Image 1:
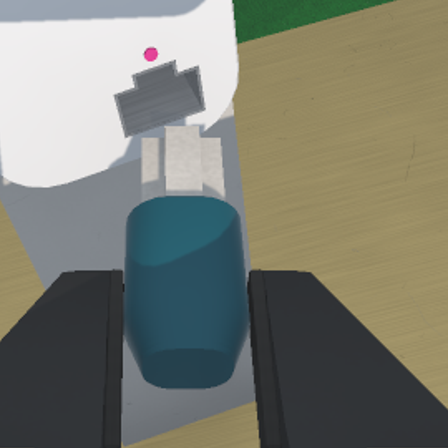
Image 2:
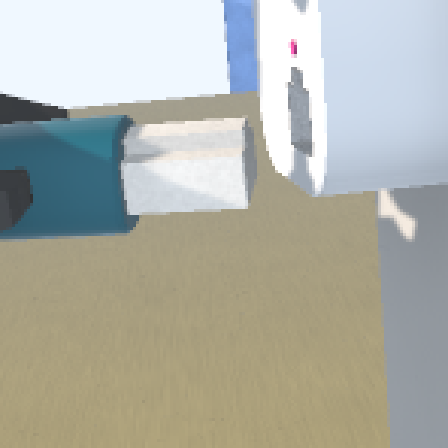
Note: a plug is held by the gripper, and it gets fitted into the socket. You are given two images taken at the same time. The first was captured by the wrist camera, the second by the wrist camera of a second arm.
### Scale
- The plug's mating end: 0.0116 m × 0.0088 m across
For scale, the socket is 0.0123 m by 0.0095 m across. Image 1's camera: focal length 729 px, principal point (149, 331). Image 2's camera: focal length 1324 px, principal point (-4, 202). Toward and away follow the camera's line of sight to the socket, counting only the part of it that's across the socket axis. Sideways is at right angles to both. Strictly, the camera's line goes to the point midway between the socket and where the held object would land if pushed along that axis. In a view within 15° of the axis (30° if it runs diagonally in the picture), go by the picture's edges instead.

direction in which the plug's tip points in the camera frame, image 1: [0.00, -0.83, 0.55]
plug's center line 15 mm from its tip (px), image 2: (131, 173)
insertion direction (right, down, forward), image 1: [-0.28, -0.77, 0.58]
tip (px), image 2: (251, 165)
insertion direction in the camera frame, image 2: [0.99, -0.10, -0.04]
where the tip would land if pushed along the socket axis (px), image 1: (168, 128)
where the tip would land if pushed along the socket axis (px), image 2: (303, 160)
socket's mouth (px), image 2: (299, 118)
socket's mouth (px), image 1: (160, 102)
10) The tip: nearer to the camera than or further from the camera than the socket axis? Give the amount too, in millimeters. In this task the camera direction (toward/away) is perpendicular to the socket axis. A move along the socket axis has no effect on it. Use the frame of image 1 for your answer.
further, 5.1 mm
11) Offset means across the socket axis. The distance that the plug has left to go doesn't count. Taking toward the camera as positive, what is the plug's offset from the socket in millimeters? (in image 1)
-5.1 mm
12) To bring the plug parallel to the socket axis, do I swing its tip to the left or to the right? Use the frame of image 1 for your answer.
left
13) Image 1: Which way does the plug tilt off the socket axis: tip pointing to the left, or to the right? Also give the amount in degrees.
right, 16 degrees
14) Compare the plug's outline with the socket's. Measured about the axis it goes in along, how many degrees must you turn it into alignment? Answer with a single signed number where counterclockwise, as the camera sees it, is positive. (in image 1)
+10 degrees
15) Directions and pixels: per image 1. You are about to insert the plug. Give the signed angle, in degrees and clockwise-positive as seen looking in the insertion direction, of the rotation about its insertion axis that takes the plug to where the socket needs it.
-10°
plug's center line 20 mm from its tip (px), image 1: (183, 255)
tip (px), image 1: (180, 153)
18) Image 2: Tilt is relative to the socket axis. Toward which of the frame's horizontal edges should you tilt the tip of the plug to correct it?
Toward the top edge
